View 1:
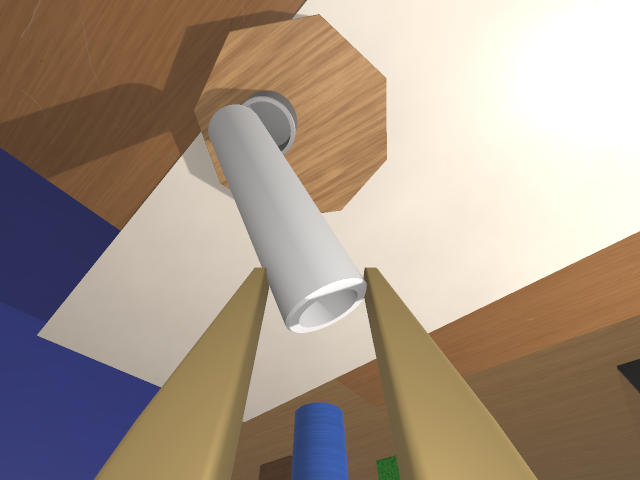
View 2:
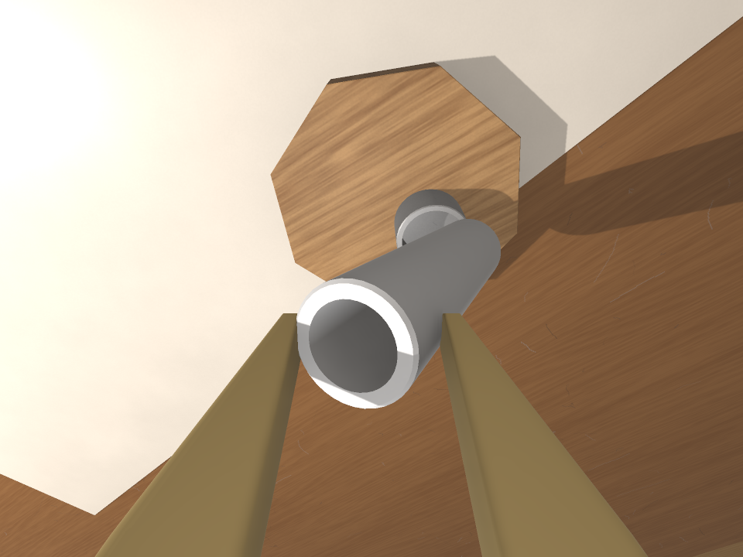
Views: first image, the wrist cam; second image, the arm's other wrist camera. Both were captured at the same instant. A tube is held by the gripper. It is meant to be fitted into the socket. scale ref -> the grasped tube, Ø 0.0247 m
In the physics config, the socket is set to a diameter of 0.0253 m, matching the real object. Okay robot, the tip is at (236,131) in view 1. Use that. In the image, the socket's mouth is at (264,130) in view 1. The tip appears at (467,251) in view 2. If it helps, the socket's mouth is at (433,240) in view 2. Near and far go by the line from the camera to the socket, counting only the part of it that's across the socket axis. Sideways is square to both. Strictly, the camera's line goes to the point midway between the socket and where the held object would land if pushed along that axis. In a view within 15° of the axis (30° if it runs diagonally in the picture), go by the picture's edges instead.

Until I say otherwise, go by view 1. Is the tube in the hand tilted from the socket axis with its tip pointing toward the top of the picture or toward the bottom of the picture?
up
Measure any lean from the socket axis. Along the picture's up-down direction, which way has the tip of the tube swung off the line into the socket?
Upward
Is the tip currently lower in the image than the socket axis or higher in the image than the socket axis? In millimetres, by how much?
1.1 mm higher
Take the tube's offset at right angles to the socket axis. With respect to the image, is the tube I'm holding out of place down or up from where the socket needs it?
up
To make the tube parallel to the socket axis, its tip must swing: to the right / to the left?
right
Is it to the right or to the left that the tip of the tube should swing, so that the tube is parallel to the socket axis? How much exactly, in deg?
24.6 deg right
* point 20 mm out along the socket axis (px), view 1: (257,142)
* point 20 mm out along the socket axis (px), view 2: (441,265)
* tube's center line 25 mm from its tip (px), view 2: (451,264)
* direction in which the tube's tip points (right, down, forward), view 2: [0.42, -0.23, 0.88]
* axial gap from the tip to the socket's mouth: 7.0 mm
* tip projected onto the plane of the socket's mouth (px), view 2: (463,243)
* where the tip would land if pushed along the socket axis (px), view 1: (239,127)
